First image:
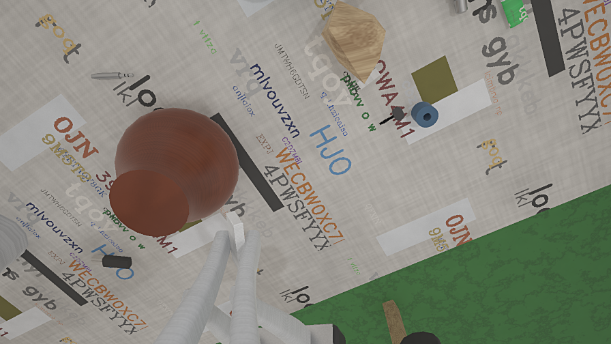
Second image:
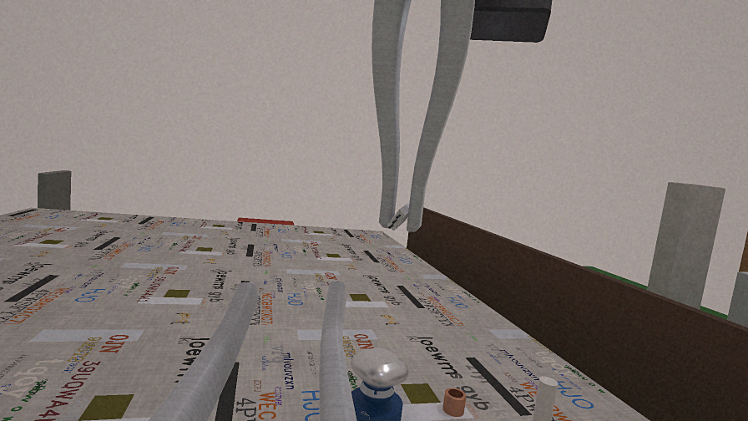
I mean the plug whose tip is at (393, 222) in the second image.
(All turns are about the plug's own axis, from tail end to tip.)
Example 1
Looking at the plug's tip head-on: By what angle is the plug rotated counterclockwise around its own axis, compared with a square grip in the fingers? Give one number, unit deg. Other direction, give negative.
-30
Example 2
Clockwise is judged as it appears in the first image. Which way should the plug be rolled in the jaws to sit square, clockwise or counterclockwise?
clockwise
